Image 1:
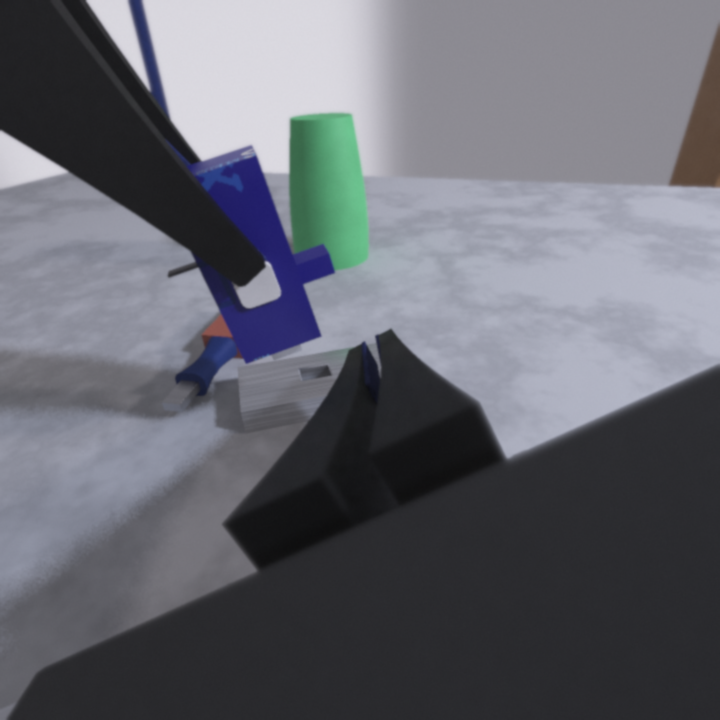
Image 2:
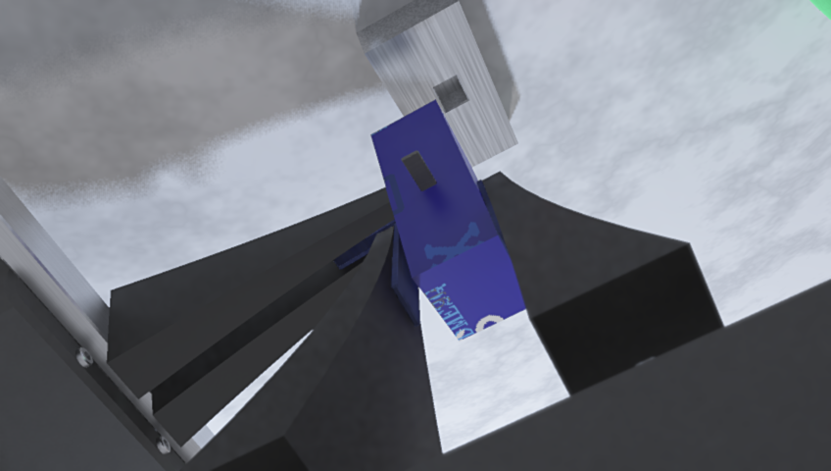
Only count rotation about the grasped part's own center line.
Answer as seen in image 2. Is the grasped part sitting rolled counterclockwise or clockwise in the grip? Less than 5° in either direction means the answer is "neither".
neither
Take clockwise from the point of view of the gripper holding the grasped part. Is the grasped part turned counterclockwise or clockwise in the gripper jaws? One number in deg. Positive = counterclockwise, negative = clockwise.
0.0
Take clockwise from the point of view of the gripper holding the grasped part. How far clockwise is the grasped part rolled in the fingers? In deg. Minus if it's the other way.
0.0
